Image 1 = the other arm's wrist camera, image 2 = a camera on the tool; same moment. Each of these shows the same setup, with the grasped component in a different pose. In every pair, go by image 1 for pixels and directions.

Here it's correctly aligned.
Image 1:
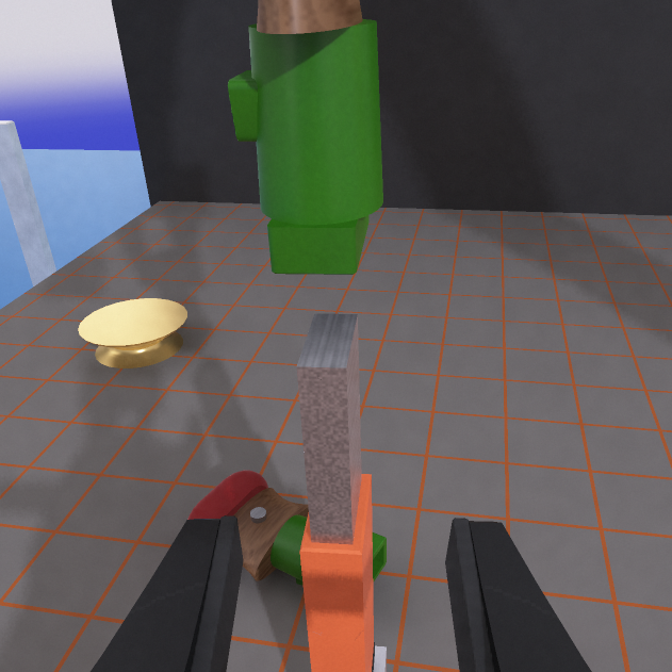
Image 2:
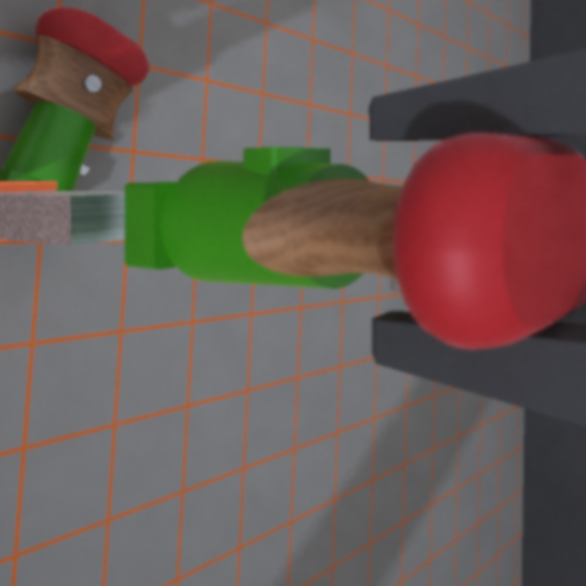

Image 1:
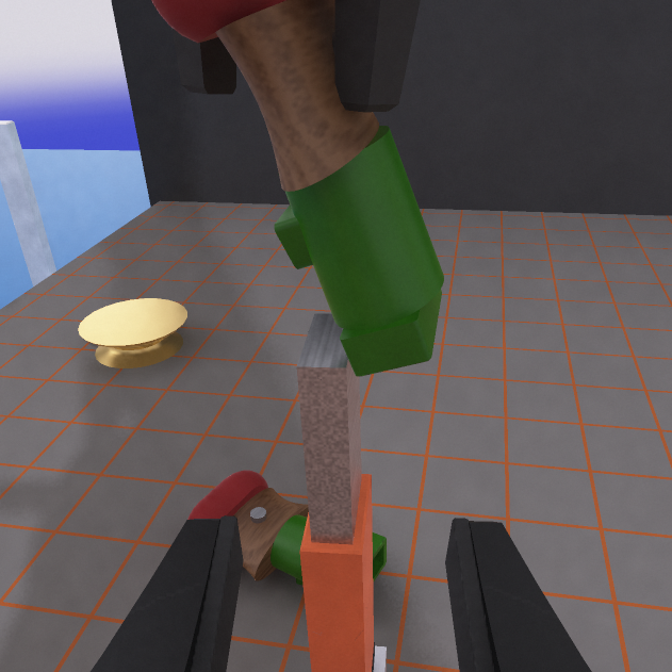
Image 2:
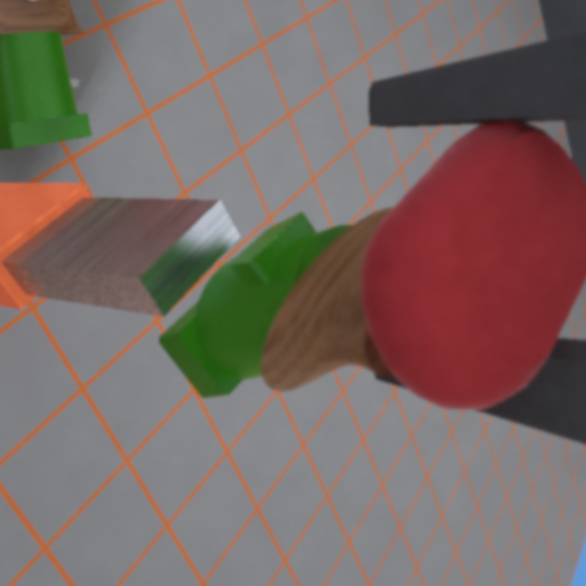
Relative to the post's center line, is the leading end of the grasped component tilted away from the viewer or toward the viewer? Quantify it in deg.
Toward, 2°
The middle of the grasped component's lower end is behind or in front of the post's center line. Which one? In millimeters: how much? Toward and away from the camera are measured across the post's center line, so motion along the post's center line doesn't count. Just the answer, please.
In front, 3.2 mm
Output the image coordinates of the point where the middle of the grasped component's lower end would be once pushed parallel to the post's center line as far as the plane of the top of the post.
[401, 344]

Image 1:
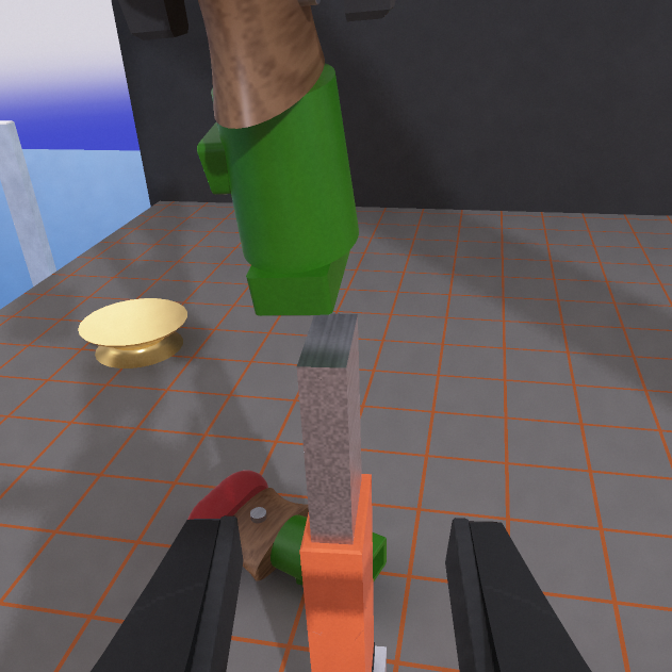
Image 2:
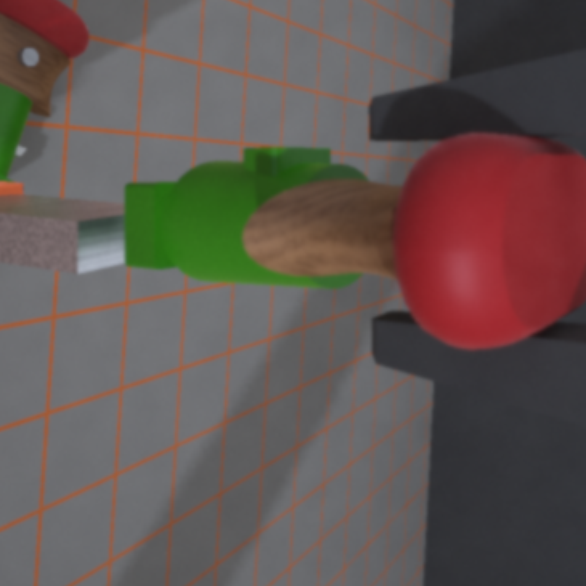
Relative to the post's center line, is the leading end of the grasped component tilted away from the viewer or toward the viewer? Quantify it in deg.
Away, 8°
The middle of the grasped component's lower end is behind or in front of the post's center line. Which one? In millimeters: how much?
Behind, 3.9 mm
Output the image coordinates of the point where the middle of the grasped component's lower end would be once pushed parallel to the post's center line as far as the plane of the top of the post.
[311, 331]

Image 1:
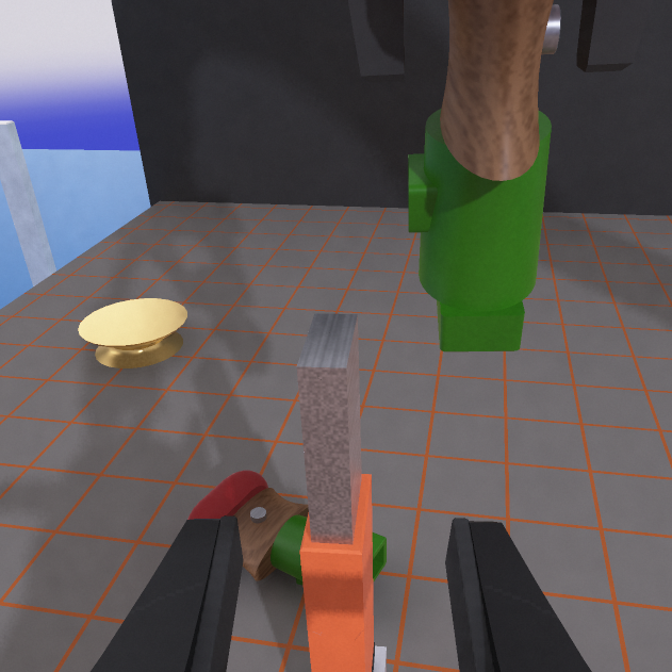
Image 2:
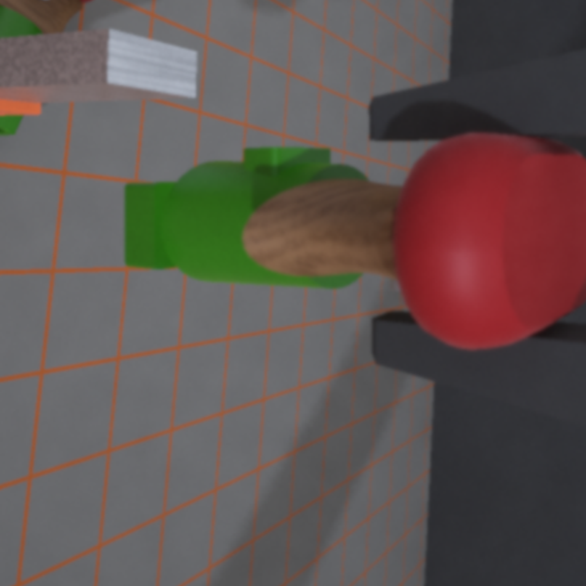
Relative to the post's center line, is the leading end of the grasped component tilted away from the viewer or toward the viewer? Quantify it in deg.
Away, 9°
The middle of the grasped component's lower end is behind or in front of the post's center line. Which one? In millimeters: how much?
Behind, 3.5 mm
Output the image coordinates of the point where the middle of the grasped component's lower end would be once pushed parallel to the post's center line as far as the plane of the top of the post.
[472, 332]
